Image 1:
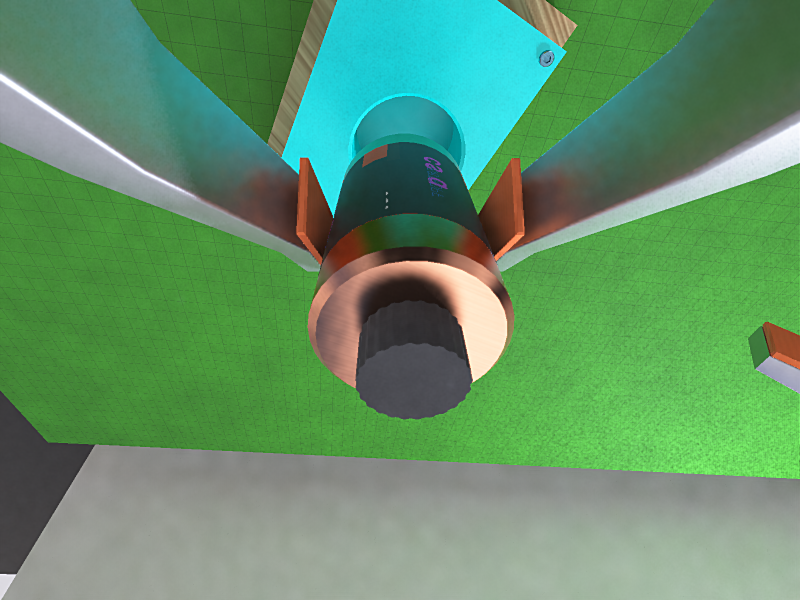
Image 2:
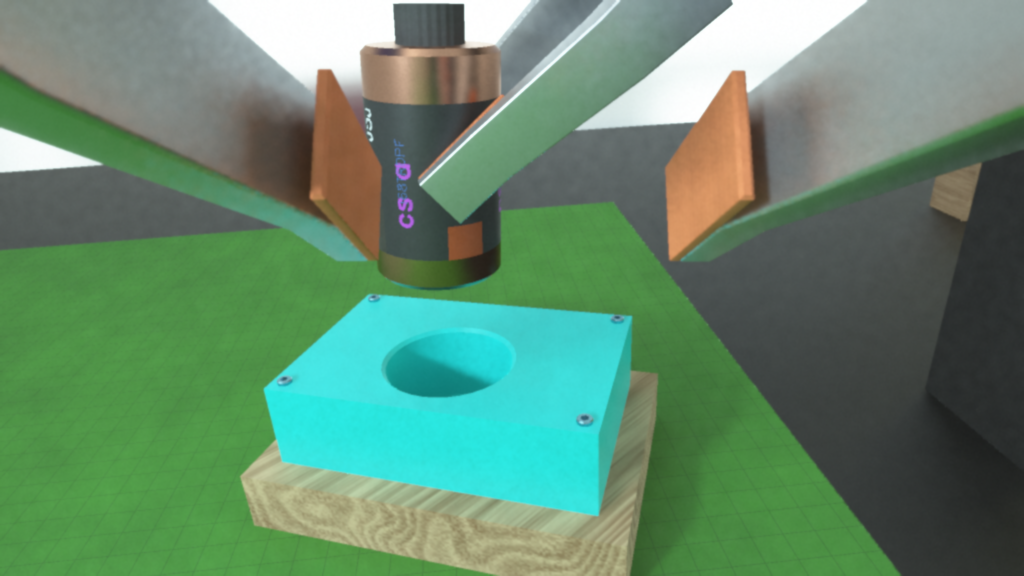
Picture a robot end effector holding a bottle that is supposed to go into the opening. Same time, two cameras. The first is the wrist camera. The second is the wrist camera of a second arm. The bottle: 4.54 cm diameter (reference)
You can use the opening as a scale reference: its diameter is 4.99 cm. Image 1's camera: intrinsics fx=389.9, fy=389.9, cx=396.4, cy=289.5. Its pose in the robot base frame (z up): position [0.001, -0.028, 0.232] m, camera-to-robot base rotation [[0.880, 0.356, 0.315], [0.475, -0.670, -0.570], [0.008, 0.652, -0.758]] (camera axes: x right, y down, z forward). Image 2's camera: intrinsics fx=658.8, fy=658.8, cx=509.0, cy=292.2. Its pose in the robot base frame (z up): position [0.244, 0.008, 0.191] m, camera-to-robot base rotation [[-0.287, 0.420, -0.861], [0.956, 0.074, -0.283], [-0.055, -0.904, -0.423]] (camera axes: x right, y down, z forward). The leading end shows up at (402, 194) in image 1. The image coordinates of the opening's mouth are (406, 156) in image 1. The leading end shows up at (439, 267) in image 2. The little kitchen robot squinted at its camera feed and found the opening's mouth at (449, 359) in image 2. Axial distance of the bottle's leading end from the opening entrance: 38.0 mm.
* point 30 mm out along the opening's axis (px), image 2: (441, 289)
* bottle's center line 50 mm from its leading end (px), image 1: (407, 269)

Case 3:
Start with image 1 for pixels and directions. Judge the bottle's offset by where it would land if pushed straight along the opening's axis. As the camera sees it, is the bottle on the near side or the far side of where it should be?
the near side

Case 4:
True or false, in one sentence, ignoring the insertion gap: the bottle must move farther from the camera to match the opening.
True, it must move farther from the camera.
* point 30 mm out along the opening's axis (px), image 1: (408, 186)
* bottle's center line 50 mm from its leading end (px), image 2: (434, 131)

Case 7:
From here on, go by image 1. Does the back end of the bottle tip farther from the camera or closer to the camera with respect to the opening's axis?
closer

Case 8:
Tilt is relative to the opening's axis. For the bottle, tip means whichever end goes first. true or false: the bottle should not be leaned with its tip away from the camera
true

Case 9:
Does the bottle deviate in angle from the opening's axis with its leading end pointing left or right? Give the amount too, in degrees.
0 deg
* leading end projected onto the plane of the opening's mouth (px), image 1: (401, 155)

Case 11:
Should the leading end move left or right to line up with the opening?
right
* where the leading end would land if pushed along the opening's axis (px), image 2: (449, 355)
